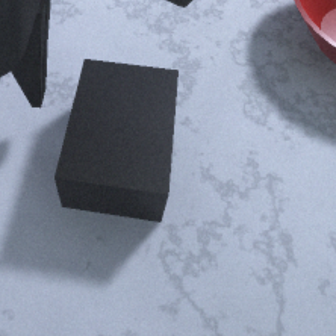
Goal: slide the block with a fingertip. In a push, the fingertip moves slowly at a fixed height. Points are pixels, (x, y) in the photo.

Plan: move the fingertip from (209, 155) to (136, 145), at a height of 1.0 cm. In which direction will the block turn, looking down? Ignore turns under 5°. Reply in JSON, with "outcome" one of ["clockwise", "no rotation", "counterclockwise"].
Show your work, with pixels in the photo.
In the photo, it goes mostly left.
The center of mass is at (121, 137). Projected to the push's height, it's at (120, 145).
The push's line passes through the center of mass.
Pushing left, through the center of mass, slides it with almost no turn.
Answer: {"outcome": "no rotation"}
